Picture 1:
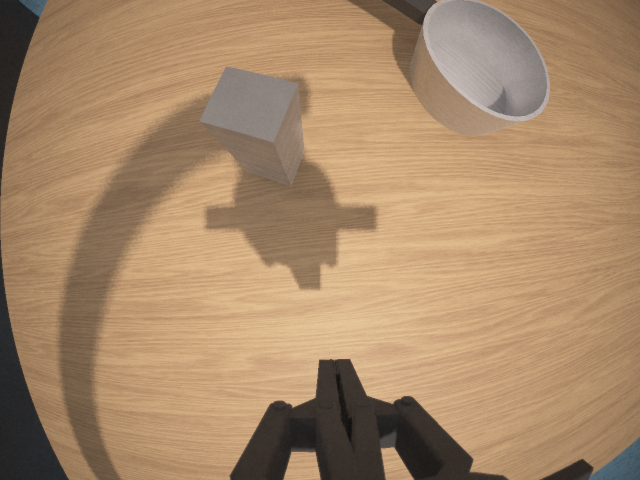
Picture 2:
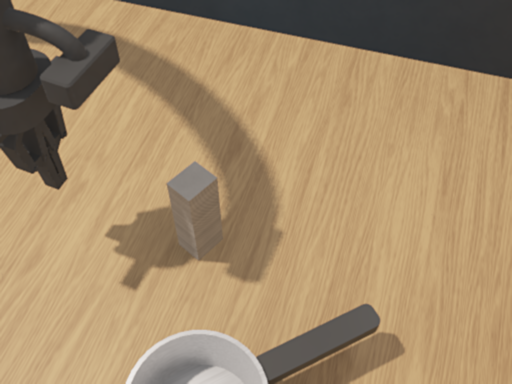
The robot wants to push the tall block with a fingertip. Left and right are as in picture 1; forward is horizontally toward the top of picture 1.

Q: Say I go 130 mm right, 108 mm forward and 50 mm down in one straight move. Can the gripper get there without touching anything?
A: Yes
